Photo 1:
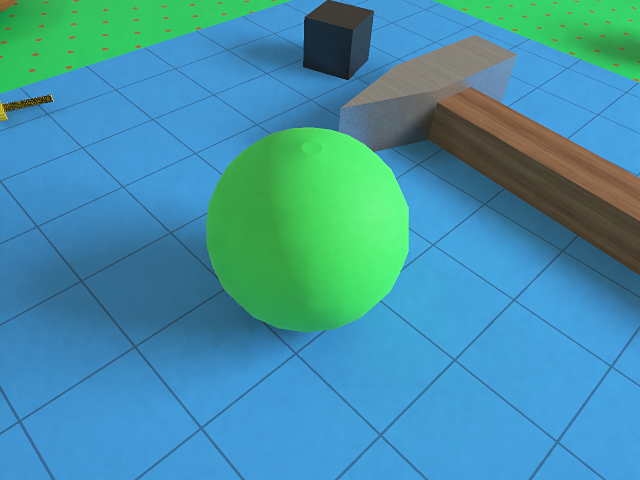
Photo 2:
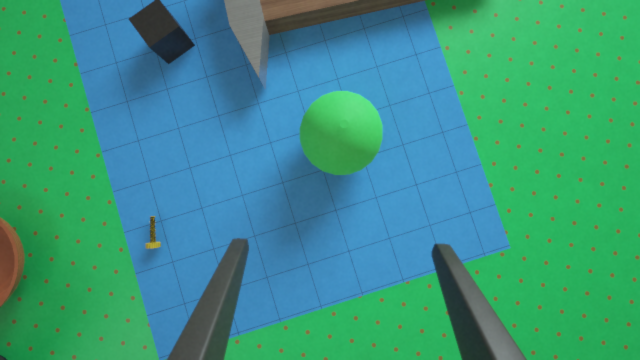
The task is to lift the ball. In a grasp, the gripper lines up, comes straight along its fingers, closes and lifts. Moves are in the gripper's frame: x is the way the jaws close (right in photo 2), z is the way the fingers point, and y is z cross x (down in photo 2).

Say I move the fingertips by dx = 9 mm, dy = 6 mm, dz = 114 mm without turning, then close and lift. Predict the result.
It's held firmly, and lifts cleanly.

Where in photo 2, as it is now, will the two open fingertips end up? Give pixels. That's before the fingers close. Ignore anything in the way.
(291, 137) and (399, 140)

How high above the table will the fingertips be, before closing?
38 mm

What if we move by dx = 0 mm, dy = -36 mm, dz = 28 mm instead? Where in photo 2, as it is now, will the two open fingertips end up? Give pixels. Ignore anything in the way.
(251, 146) and (434, 151)

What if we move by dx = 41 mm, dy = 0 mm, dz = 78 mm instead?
(332, 157) and (458, 160)
